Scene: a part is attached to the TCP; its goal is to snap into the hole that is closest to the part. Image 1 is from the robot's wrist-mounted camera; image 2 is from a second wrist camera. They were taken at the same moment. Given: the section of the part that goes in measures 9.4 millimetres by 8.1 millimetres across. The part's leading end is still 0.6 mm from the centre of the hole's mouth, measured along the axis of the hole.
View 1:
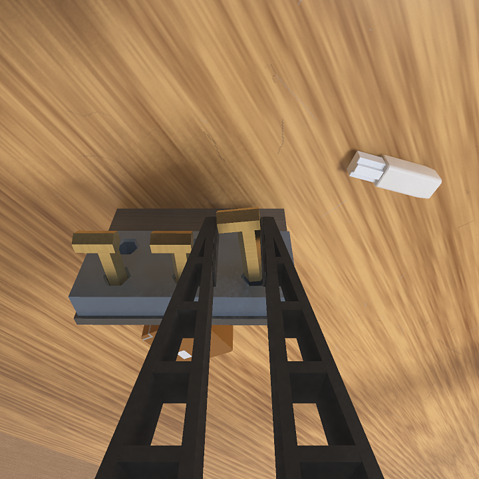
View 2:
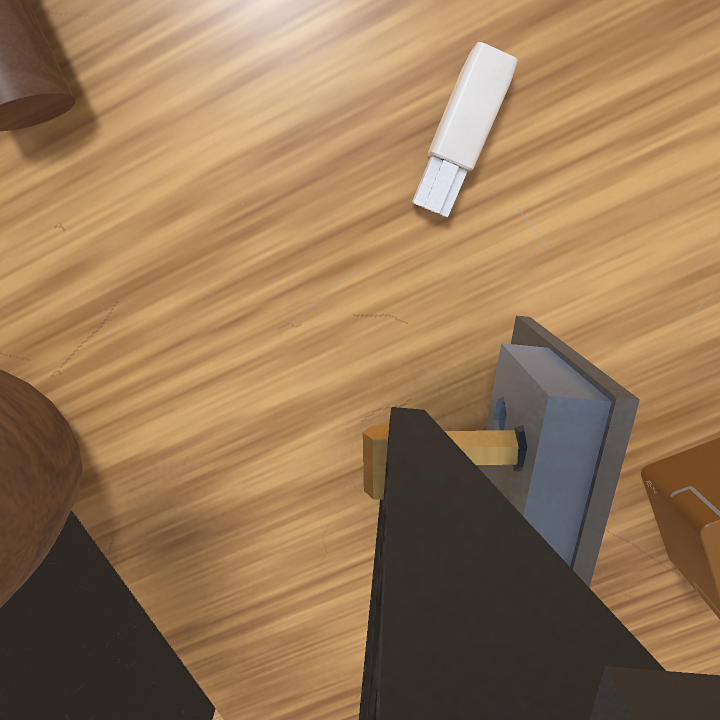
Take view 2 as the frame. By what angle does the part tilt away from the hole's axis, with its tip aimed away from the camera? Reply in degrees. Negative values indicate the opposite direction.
-3
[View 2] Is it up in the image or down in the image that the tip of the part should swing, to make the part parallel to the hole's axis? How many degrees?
down, 6°
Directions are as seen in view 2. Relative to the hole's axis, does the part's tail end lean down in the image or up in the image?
down
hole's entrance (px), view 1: (254, 276)
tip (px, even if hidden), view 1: (254, 275)
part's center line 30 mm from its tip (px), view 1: (248, 224)
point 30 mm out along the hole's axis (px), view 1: (257, 225)
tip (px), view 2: (515, 447)
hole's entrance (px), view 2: (518, 448)
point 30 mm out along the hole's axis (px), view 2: (396, 437)
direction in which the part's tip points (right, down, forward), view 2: [1.00, -0.02, -0.02]
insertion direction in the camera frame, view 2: [1.00, 0.09, 0.03]
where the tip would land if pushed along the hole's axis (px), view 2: (518, 448)
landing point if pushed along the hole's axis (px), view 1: (254, 276)
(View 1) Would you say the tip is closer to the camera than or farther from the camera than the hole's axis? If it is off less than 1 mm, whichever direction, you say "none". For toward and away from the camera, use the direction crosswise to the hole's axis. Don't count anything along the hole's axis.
none
